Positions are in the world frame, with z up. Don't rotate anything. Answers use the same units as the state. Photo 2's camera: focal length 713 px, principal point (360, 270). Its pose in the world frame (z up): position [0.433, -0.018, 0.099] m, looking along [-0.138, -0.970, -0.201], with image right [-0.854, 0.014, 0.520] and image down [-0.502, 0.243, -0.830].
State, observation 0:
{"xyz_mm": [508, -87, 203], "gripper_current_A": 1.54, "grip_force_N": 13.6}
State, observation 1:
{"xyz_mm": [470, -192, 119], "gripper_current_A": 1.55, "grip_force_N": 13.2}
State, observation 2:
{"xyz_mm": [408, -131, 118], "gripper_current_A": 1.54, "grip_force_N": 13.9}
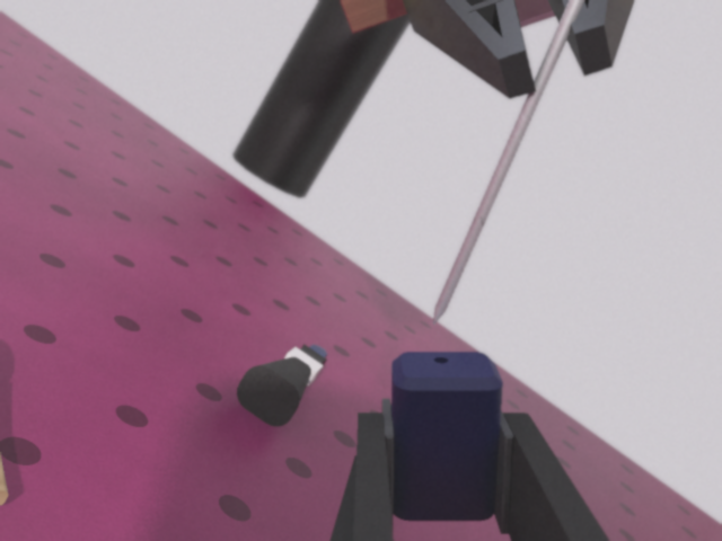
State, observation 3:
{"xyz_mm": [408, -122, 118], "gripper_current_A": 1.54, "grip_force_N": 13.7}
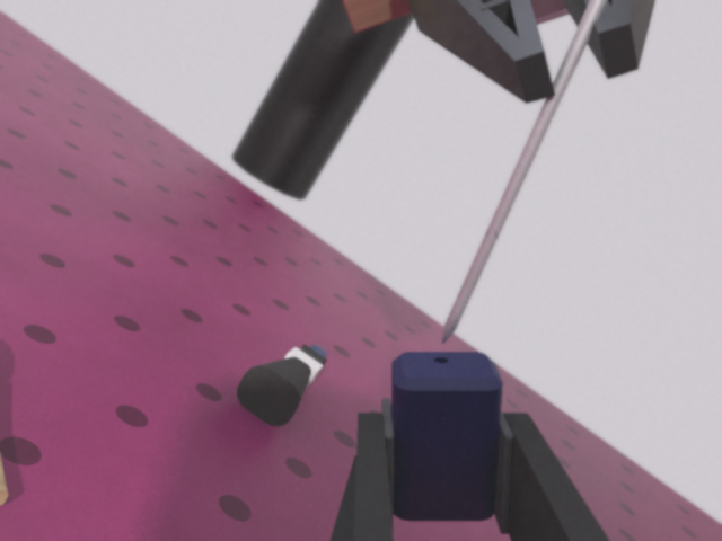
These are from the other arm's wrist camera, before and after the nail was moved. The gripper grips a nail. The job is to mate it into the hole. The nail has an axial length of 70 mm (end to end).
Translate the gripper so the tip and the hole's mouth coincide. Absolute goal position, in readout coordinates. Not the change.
[407, -120, 116]

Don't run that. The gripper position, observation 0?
[508, -87, 203]
